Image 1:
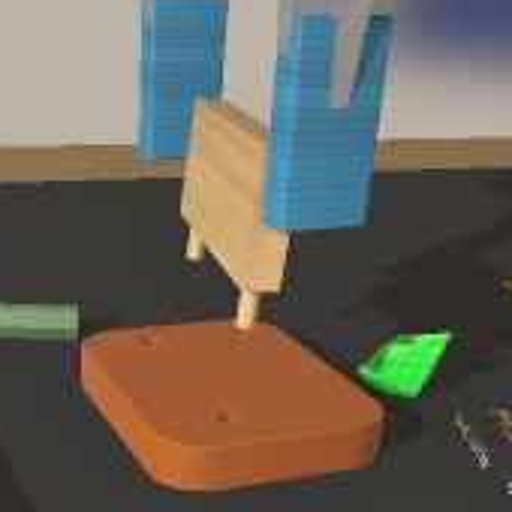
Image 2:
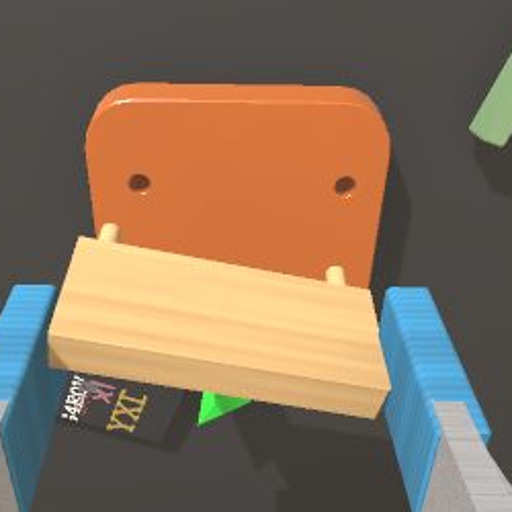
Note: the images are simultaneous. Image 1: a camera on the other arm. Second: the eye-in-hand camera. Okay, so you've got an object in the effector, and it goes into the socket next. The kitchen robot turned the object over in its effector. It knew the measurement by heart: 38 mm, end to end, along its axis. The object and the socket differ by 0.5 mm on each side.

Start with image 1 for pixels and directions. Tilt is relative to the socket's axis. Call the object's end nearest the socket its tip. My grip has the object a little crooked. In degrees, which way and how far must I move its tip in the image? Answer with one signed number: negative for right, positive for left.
-3°
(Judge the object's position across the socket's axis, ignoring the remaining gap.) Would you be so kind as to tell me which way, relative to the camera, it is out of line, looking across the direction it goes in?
Toward the camera
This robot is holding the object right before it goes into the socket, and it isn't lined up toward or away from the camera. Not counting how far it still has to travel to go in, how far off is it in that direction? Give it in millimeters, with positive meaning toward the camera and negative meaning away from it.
+2 mm
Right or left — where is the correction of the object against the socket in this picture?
Left
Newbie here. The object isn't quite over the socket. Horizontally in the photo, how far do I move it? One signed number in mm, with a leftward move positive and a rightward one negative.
+5 mm
